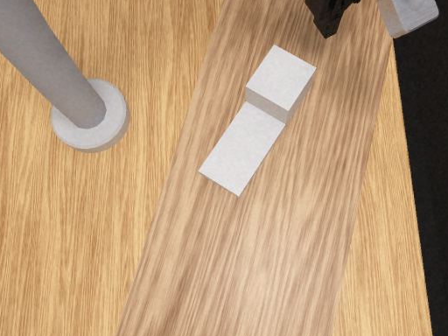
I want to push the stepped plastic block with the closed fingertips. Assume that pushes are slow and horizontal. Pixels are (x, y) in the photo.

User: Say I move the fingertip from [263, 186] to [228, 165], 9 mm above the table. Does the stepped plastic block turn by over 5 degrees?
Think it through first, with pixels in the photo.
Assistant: In the photo, it goes mostly left.
The center of mass is at [268, 105].
The push's line passes below the center of mass.
Pushing left, below the center of mass, turns it clockwise.
Answer: Yes.
